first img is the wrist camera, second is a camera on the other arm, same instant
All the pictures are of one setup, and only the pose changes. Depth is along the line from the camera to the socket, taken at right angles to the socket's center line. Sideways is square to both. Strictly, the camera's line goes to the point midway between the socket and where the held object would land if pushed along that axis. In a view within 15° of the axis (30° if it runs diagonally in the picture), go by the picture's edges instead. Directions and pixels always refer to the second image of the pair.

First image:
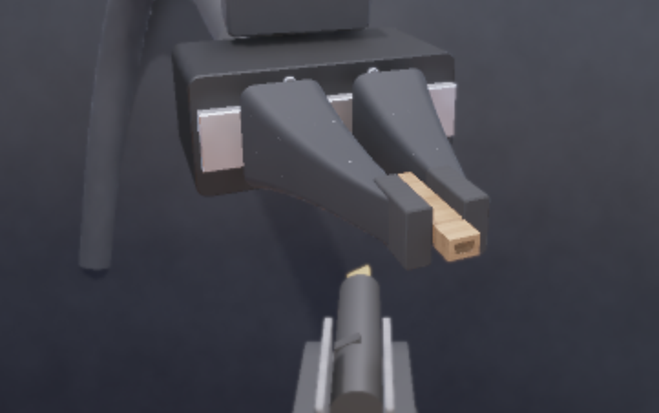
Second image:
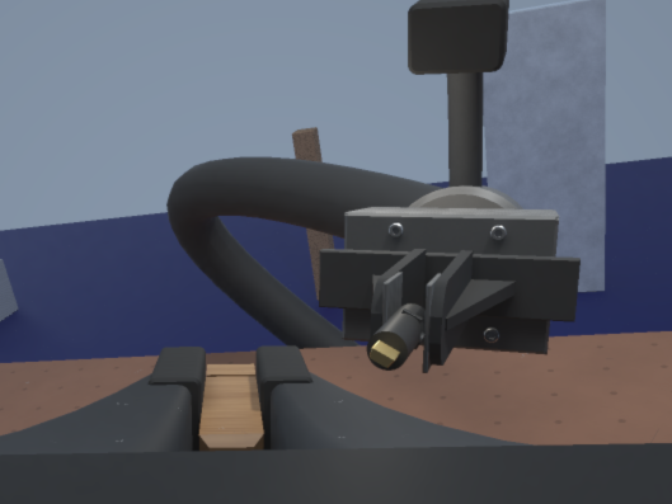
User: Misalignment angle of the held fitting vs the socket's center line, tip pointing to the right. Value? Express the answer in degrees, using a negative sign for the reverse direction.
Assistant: -20
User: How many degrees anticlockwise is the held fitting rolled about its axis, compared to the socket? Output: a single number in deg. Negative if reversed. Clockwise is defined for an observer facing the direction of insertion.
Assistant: 26
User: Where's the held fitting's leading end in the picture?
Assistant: (380, 358)
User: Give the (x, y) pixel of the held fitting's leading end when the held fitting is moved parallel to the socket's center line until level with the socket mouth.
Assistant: (385, 364)
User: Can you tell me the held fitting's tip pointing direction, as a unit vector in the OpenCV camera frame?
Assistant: [-0.31, 0.22, -0.92]

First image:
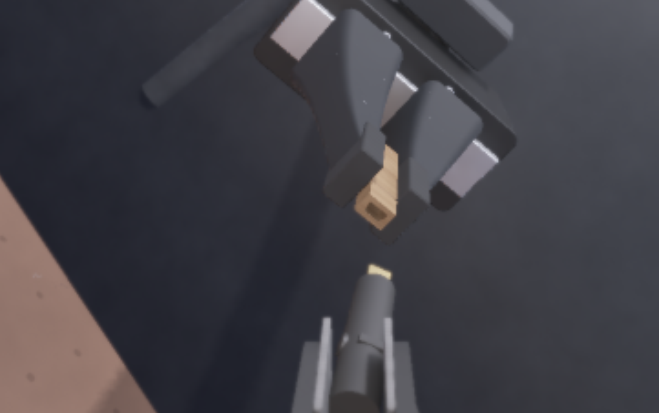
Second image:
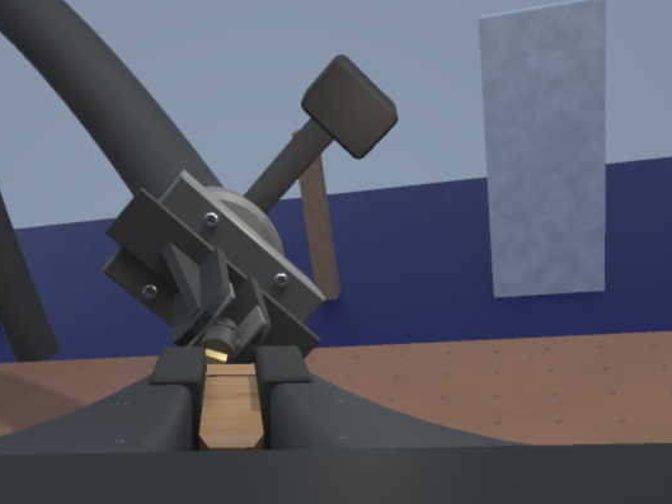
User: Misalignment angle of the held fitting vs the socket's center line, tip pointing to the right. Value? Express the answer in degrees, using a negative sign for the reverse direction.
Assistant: -2
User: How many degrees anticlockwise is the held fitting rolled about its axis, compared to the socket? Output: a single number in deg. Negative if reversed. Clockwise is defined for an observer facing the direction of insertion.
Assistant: 17
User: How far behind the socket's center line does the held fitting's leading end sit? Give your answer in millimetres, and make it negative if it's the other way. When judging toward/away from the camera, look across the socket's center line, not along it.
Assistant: 2.0
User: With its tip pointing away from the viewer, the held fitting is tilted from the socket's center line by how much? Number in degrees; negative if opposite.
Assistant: -2
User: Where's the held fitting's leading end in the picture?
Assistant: (213, 362)
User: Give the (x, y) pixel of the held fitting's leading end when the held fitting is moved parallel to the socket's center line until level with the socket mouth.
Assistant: (211, 388)
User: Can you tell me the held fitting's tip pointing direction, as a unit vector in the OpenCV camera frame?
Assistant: [0.02, 0.17, -0.98]

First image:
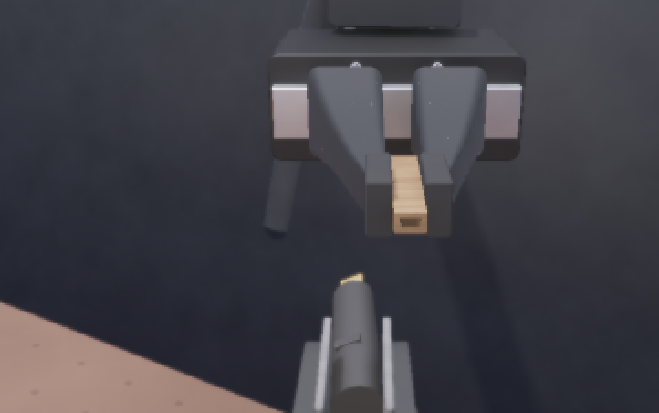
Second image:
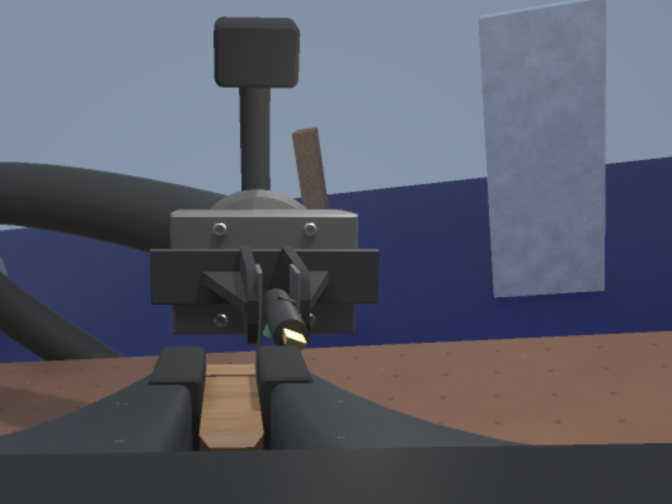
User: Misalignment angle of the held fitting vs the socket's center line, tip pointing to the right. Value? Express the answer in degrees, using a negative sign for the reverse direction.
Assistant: 3
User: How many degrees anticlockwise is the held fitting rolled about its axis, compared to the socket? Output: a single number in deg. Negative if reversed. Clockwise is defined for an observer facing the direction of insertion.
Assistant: 21
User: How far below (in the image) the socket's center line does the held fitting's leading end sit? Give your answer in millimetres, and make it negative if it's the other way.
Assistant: -0.5
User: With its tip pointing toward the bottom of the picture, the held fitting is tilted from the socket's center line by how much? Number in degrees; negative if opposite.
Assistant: 4
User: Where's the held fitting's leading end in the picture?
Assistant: (295, 344)
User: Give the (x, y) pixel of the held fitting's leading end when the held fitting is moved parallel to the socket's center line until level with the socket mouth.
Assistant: (308, 375)
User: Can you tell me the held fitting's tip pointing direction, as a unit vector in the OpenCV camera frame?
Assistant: [0.11, 0.28, -0.95]

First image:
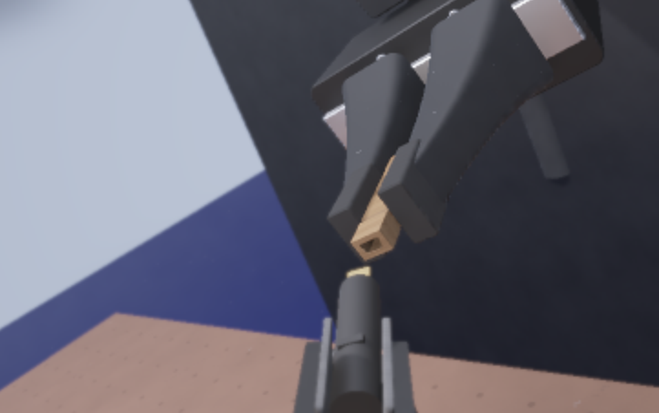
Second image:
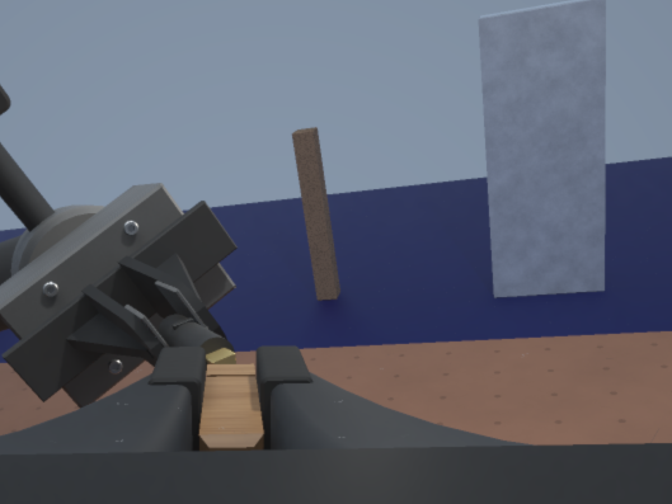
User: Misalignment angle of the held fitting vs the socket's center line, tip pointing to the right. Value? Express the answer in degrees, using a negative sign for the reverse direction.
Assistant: 18
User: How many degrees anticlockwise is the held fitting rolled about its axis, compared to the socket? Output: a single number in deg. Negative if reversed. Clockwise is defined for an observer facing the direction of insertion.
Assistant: -18
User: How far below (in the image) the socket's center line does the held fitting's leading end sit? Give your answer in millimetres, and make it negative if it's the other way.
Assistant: -0.6
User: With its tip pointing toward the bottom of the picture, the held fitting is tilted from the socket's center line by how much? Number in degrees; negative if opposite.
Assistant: -1
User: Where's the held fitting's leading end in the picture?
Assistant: (226, 362)
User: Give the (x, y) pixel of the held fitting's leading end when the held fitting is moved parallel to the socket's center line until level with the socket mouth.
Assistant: (225, 376)
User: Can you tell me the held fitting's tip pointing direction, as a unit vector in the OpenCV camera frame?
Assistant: [0.38, 0.18, -0.91]

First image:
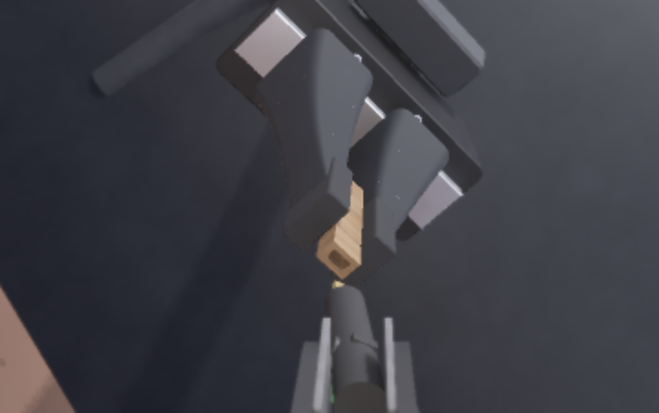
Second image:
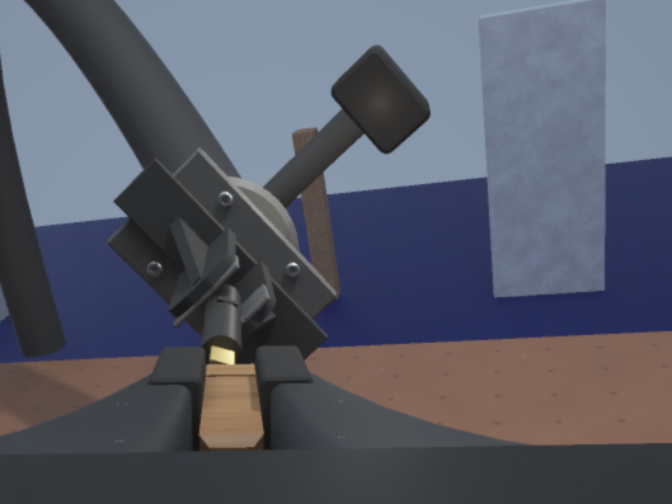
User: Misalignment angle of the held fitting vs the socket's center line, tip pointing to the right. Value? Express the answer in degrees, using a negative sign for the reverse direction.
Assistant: 0
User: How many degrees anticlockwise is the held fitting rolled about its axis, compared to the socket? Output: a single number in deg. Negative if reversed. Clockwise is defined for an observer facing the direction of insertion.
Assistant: 18
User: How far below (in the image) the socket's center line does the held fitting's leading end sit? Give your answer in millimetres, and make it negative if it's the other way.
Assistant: -0.1
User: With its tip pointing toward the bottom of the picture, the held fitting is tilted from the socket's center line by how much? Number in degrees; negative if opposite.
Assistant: 10
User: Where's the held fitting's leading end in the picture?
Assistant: (221, 367)
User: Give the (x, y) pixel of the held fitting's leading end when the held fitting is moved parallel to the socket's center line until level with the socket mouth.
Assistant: (220, 379)
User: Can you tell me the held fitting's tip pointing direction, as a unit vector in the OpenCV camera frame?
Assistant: [0.06, 0.39, -0.92]

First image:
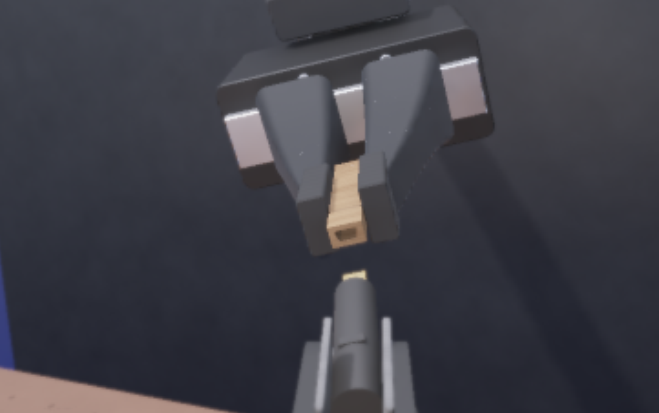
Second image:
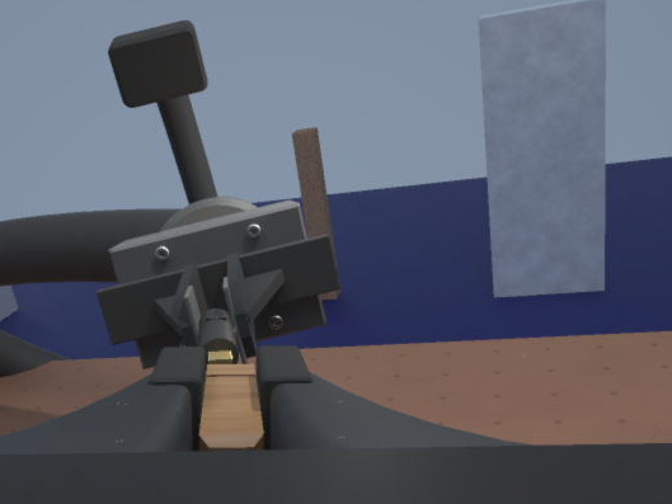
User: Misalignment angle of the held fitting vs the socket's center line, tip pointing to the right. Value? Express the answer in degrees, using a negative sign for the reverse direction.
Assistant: 2
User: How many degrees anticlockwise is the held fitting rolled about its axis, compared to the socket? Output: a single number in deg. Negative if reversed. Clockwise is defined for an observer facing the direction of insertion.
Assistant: -2
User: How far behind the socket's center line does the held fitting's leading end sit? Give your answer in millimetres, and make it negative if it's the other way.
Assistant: 1.5
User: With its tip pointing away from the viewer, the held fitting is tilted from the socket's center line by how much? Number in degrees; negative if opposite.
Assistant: 1
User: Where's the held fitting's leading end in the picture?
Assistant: (220, 364)
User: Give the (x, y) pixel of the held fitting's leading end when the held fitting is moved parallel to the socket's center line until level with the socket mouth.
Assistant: (219, 386)
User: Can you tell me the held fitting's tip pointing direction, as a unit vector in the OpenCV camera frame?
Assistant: [0.10, 0.24, -0.97]
